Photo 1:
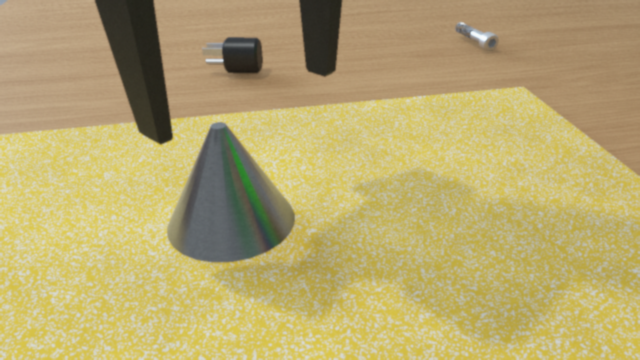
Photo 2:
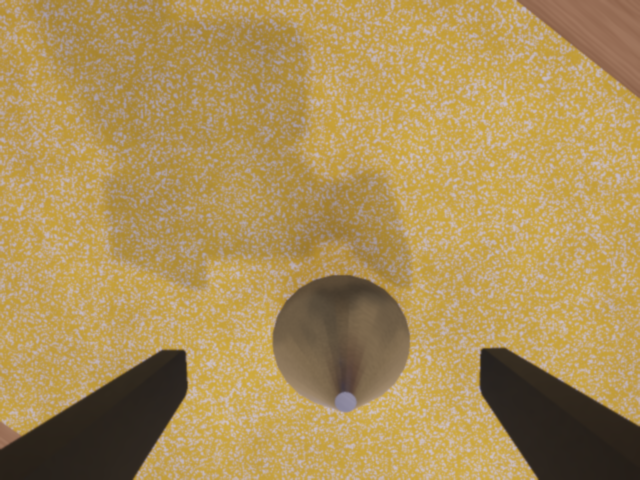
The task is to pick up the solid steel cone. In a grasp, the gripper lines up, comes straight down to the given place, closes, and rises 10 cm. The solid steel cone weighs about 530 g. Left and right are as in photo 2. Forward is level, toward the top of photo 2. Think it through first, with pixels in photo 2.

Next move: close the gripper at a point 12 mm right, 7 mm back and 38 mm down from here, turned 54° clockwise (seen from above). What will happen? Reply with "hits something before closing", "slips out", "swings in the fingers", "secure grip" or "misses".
Open fingertips: [295, 257] and [424, 428]
Their height above the table: 32 mm
Way in: clear.
The fingers overlap it by 19 mm from their tips.
They meet a corner or a slope.
That's too steep for friction to hold.
Answer: slips out
